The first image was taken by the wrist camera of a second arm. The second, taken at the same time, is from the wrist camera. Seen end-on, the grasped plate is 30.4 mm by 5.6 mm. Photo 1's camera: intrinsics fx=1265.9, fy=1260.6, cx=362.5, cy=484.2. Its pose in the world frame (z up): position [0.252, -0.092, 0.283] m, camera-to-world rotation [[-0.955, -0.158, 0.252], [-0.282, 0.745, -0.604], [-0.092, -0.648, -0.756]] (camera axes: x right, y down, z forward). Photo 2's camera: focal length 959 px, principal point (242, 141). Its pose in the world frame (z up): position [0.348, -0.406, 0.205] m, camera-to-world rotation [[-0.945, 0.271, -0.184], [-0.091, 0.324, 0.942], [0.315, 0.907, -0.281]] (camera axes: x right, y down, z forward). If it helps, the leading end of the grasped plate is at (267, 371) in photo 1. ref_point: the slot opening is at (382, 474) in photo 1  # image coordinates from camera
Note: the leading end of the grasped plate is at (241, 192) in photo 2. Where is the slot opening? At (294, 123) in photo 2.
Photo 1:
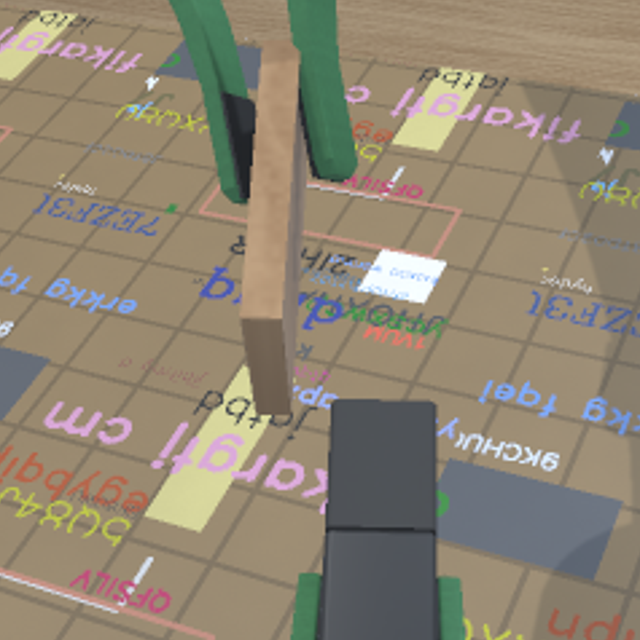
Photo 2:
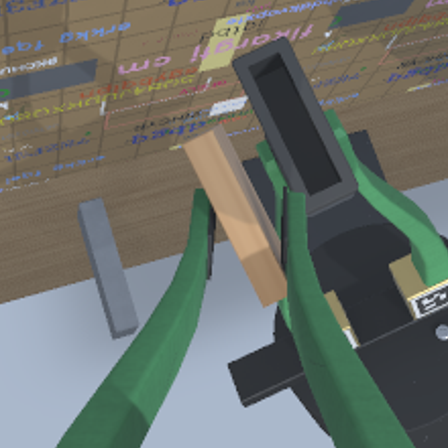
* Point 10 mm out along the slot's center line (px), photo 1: (383, 418)
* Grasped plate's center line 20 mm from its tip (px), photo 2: (240, 202)
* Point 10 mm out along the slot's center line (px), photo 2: (292, 117)
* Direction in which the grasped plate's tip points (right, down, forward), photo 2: [0.01, -0.04, 1.00]
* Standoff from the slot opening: 11.0 mm
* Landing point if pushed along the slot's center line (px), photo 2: (245, 194)
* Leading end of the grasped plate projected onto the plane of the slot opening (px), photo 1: (262, 434)
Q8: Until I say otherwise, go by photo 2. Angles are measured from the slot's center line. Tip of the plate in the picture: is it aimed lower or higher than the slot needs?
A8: higher
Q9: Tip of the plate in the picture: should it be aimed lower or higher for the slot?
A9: lower
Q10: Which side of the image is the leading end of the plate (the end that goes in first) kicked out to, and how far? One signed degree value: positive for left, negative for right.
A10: 4°
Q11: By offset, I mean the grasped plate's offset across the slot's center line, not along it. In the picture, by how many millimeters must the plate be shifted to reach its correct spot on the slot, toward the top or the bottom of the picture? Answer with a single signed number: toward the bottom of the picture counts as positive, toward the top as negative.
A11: -16.1 mm
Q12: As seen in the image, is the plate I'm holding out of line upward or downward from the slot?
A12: downward
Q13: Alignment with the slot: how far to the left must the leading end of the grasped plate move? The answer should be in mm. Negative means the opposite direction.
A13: -11.1
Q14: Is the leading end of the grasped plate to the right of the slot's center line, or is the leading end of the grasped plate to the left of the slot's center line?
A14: Left
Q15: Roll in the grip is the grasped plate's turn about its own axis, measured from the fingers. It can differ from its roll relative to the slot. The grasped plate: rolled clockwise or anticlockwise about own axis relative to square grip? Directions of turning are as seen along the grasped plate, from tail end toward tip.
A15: Anticlockwise
